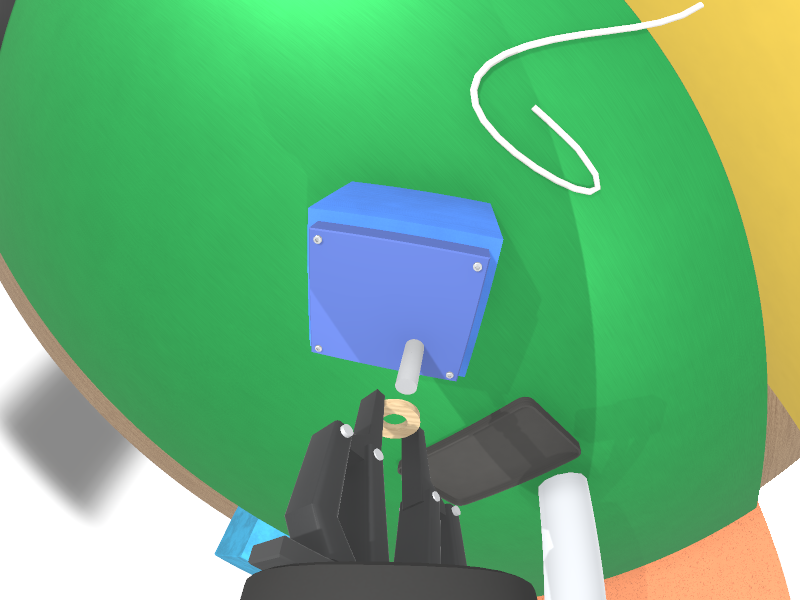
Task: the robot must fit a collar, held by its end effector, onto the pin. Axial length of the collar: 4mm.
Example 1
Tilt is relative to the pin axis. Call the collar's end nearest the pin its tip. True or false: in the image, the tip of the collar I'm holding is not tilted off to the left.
False
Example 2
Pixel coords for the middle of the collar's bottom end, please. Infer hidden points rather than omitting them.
[394, 416]
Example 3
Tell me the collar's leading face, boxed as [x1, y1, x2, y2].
[369, 398, 419, 431]
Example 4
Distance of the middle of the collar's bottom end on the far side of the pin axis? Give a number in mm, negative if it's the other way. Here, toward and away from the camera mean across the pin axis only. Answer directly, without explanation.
3
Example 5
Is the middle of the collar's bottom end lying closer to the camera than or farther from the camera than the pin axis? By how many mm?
Farther, 3 mm
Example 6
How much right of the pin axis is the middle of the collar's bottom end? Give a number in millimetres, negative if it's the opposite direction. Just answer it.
-2
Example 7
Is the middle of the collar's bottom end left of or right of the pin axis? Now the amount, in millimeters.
Left, 2 mm
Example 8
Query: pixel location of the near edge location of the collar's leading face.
[398, 398]
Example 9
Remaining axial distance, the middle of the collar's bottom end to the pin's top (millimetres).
18 mm
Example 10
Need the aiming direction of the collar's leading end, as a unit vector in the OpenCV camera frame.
[0.02, -0.47, 0.88]
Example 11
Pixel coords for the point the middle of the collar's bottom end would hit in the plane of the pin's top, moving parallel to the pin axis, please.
[400, 390]
